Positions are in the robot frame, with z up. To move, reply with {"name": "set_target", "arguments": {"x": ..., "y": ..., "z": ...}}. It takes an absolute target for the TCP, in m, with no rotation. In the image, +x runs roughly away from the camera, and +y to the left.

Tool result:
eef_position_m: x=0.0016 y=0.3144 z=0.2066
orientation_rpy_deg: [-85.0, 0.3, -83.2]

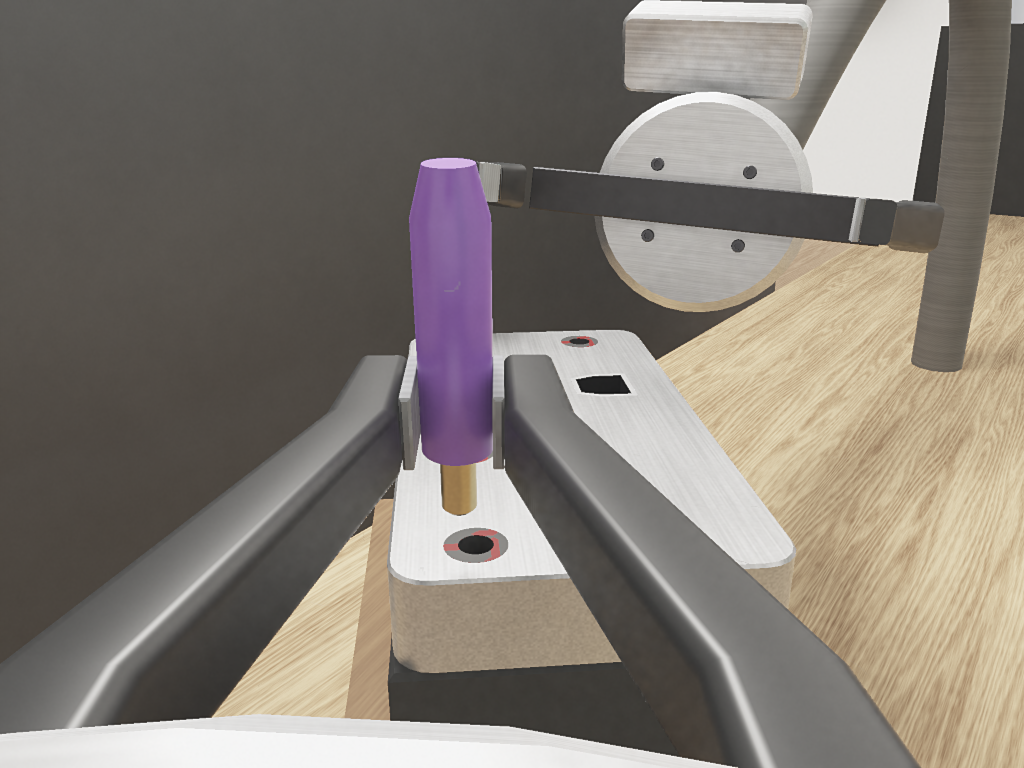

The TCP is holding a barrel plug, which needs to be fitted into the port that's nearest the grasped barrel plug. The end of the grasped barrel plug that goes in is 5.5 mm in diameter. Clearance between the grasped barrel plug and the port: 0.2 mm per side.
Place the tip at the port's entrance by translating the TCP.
{"name": "set_target", "arguments": {"x": 0.0067, "y": 0.3128, "z": 0.1971}}

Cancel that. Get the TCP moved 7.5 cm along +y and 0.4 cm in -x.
{"name": "set_target", "arguments": {"x": -0.0024, "y": 0.3894, "z": 0.2066}}
